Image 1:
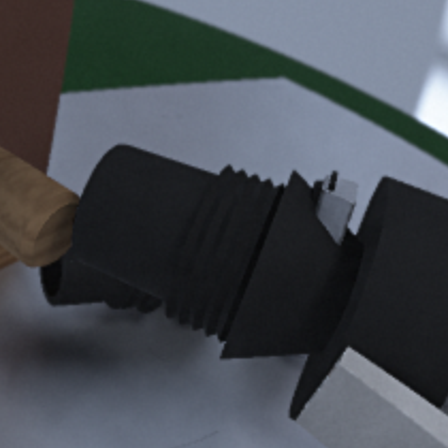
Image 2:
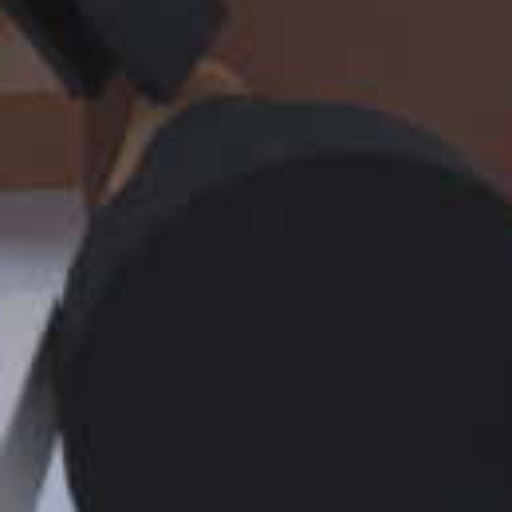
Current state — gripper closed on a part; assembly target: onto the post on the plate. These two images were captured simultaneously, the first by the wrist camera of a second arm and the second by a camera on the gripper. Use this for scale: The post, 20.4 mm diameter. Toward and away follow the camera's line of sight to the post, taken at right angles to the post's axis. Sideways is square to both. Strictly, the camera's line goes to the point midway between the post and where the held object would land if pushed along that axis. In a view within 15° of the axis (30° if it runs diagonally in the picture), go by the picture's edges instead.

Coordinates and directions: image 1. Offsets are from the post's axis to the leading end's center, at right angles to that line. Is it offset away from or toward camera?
Away

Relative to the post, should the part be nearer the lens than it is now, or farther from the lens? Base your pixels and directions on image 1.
Nearer

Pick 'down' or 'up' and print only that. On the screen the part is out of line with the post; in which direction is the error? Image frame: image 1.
up

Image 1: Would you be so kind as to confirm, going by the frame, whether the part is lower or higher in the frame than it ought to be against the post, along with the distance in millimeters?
Higher, 11.8 mm

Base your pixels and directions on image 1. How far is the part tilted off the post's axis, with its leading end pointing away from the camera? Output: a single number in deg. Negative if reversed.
-4.7

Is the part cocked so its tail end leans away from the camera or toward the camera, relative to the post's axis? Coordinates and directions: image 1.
away
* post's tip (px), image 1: (58, 234)
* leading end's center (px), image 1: (104, 203)
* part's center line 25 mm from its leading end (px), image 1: (203, 242)
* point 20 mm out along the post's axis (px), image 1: (124, 281)
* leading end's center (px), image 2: (236, 197)
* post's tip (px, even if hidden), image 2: (168, 238)
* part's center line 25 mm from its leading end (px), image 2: (260, 249)
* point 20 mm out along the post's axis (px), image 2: (155, 295)
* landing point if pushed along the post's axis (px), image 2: (237, 187)
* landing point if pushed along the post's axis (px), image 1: (92, 195)
